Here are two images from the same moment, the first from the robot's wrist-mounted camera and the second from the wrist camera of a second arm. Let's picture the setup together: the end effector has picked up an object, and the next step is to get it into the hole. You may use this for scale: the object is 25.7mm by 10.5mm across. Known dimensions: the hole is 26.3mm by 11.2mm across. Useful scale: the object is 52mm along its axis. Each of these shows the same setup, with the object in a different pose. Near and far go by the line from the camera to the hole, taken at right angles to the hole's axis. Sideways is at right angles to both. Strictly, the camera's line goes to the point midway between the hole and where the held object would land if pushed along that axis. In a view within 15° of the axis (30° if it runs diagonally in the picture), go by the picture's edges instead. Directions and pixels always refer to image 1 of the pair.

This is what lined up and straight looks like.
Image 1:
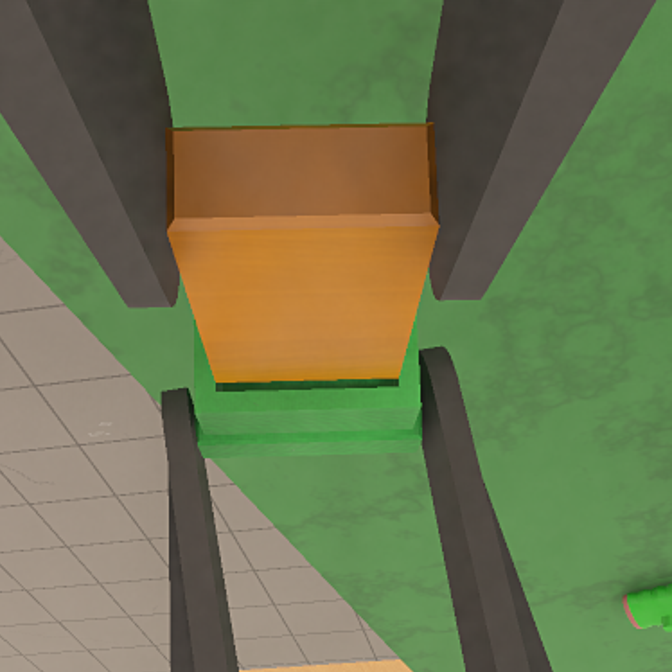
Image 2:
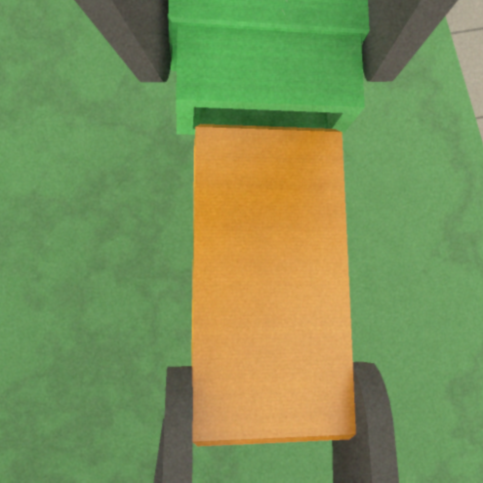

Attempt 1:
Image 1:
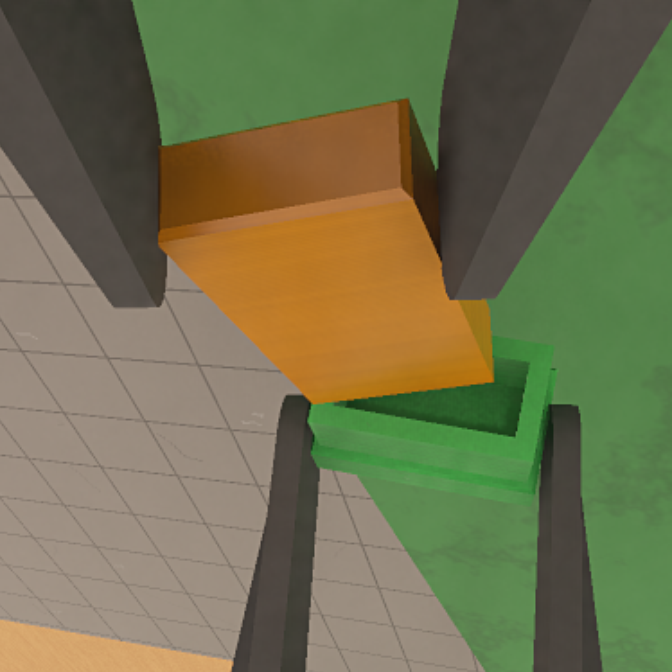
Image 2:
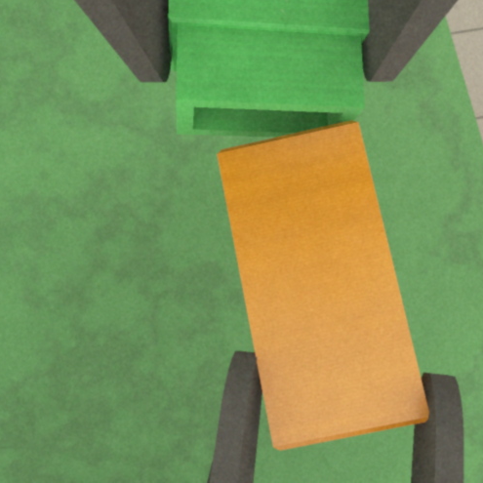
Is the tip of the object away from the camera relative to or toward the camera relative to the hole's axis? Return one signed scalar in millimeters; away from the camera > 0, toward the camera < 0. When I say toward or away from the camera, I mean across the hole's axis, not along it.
3
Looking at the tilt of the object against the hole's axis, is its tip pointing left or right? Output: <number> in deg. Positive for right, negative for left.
10

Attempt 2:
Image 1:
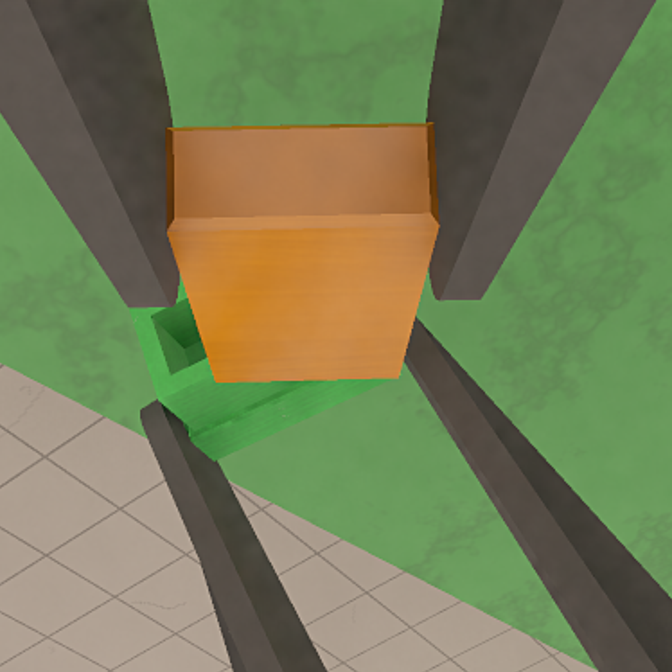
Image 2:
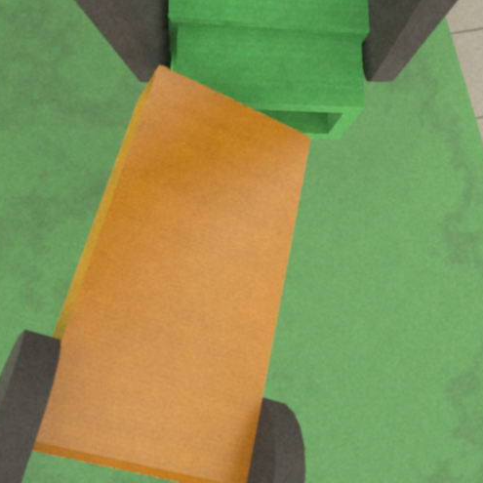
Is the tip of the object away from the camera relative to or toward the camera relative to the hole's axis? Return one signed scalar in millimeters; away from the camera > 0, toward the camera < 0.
-15
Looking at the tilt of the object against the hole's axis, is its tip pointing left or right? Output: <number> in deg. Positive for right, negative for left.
-10
